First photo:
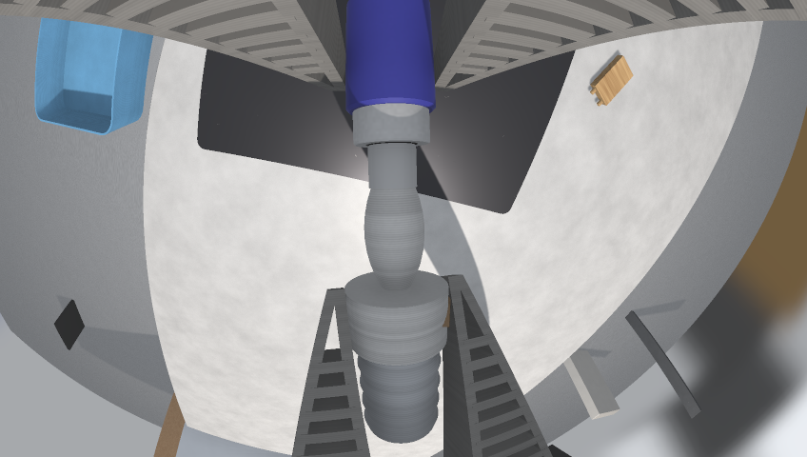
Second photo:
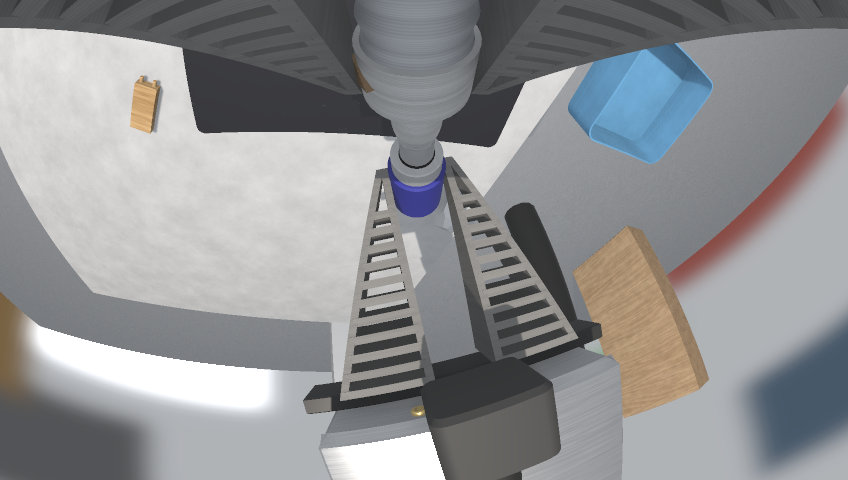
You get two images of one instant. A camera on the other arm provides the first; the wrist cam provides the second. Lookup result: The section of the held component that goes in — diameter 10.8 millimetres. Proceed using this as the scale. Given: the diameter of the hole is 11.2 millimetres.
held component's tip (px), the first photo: x=391, y=145
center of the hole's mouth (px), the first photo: x=391, y=144
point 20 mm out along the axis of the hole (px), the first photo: x=394, y=232
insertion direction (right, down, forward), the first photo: [-0.03, -0.98, -0.18]
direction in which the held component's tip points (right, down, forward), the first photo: [-0.03, -0.98, -0.18]
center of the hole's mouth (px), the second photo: x=416, y=152
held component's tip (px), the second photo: x=416, y=152
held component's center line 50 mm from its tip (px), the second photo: x=416, y=23
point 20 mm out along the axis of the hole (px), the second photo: x=416, y=115
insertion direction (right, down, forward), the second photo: [-0.01, 0.26, 0.97]
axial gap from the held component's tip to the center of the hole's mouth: 0.2 mm
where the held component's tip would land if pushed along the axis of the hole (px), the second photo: x=416, y=152
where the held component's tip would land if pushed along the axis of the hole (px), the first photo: x=391, y=144
